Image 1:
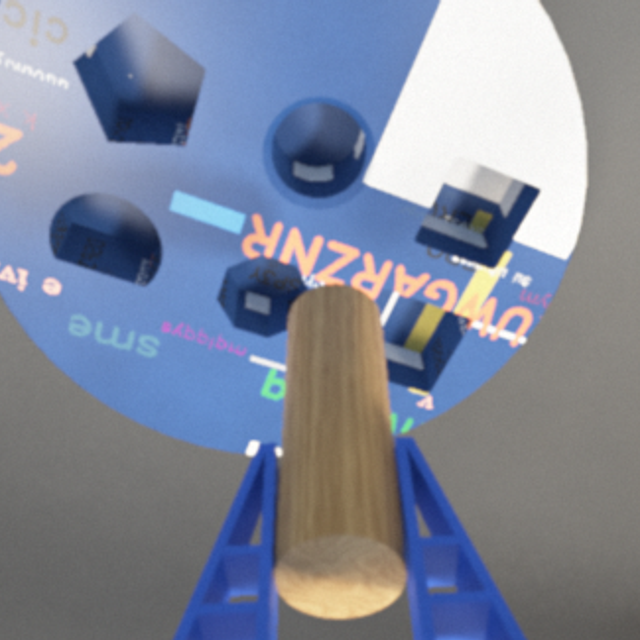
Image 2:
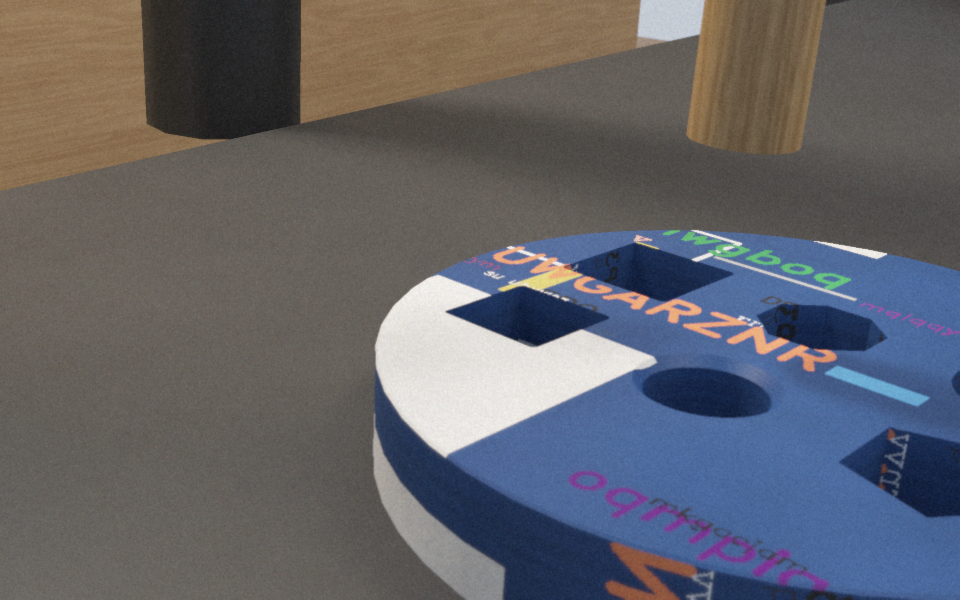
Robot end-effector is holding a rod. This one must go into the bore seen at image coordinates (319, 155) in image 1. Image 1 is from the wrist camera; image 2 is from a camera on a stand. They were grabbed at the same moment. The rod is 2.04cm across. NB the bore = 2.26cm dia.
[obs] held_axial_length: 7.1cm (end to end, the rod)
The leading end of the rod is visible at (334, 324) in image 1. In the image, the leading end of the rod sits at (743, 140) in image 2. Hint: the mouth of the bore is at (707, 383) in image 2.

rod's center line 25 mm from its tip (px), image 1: (336, 395)
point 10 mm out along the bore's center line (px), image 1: (319, 173)
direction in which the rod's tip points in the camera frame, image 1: [0.00, -0.69, 0.72]
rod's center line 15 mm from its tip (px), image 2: (756, 56)
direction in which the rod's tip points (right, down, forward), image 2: [-0.07, 0.93, 0.36]
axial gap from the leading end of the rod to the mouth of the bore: 38.9 mm
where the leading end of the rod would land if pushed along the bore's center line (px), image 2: (717, 338)
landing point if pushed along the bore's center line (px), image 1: (329, 240)

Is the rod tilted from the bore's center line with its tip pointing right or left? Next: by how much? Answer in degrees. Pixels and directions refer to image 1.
1° right

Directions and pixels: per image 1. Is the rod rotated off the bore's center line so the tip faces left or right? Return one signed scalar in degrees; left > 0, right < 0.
-1

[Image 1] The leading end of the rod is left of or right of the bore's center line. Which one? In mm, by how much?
1.6 mm right

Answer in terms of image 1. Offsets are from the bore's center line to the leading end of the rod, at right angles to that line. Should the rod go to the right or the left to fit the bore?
It should go to the left.

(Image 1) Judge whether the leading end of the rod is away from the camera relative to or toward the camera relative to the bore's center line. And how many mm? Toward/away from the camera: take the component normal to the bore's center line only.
21.7 mm away
